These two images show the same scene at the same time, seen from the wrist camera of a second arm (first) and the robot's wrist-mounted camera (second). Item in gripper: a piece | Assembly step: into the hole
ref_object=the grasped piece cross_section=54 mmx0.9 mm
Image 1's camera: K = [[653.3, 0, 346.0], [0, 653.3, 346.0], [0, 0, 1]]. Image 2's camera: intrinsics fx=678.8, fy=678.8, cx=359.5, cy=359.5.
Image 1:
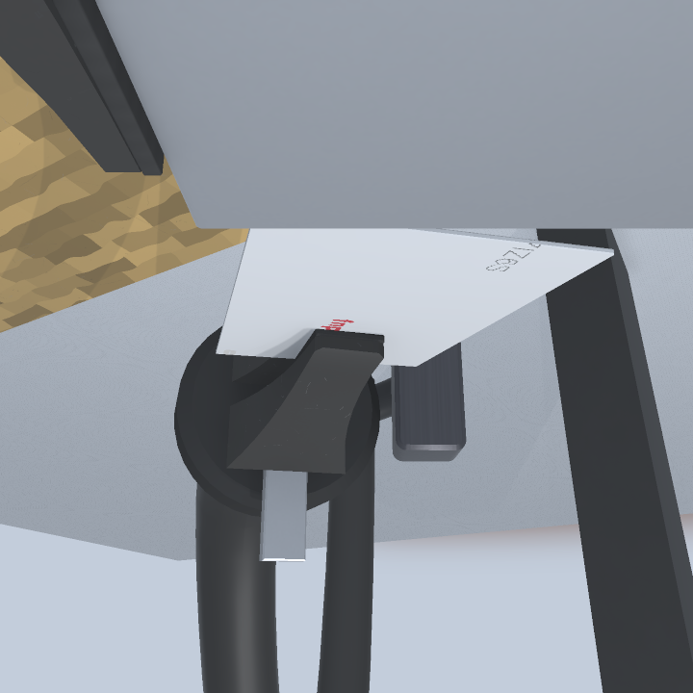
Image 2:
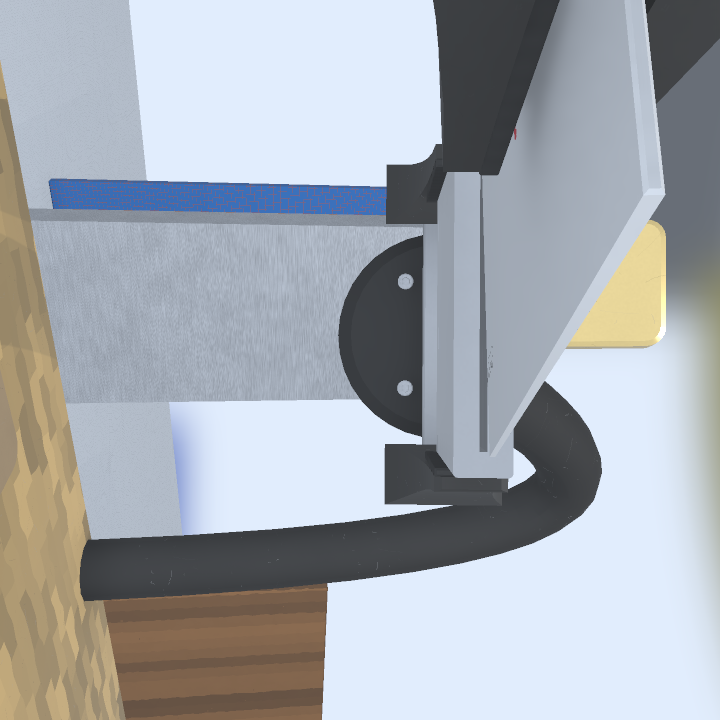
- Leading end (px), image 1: (447, 231)
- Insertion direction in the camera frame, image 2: [0.03, 0.02, 1.00]
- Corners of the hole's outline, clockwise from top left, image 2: (480, 175), (488, 175), (487, 448), (479, 447)
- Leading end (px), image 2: (488, 301)
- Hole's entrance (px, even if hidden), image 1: (469, 184)
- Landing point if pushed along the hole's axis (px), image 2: (476, 309)
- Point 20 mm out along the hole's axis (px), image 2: (502, 300)
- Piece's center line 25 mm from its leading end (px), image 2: (501, 238)
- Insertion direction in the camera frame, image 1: [0.00, -0.31, -0.95]
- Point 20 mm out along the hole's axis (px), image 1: (445, 258)
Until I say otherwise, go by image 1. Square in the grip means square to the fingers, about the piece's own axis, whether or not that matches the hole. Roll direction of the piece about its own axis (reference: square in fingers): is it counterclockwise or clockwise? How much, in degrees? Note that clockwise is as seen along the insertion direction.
1 degree clockwise
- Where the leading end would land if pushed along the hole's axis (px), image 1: (465, 174)
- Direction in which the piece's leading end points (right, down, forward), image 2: [0.11, 0.27, 0.96]
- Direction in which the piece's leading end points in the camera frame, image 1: [0.25, -0.23, -0.94]
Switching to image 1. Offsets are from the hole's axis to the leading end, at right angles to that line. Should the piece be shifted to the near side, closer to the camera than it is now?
Yes
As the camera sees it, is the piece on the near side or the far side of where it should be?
the far side
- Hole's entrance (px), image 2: (483, 311)
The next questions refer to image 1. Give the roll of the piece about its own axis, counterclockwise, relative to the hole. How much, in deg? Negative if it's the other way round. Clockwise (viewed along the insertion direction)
0
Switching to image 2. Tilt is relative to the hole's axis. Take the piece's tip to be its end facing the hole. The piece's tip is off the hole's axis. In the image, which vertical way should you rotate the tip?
Up
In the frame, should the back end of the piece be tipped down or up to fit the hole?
down
